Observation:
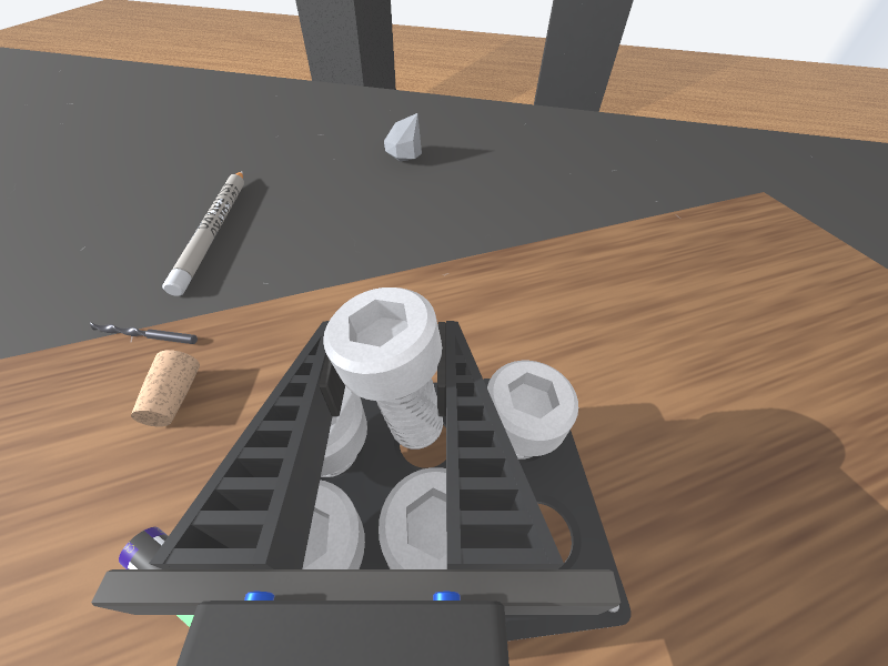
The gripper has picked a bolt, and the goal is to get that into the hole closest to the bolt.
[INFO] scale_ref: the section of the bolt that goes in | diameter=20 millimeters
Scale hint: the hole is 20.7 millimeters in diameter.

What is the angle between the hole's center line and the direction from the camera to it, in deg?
24 deg
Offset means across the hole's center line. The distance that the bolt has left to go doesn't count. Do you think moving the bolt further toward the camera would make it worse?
No
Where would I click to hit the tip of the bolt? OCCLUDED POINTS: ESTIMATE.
x=418, y=425
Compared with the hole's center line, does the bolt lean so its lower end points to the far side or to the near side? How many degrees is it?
Near side, 2 deg
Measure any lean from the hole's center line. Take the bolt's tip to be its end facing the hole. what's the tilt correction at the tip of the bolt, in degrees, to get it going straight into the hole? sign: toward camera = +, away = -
-2°
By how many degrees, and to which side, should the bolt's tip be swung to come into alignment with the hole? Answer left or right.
9 degrees, left
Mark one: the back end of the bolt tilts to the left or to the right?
left
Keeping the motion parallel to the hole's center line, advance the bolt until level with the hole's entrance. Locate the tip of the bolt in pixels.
x=418, y=431
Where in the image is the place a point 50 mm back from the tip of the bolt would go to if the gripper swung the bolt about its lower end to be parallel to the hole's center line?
x=413, y=344
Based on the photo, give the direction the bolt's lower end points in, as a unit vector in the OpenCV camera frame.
[0.14, 0.65, 0.75]
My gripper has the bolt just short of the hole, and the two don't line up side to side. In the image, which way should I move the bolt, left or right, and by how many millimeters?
Right, 3.0 mm
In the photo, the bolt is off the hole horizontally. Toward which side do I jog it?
The right side
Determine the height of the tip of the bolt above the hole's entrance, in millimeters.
4.5 mm
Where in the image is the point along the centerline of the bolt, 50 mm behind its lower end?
x=385, y=341
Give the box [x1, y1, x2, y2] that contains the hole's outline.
[399, 414, 453, 465]
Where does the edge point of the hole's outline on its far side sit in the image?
x=425, y=414
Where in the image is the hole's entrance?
x=426, y=439
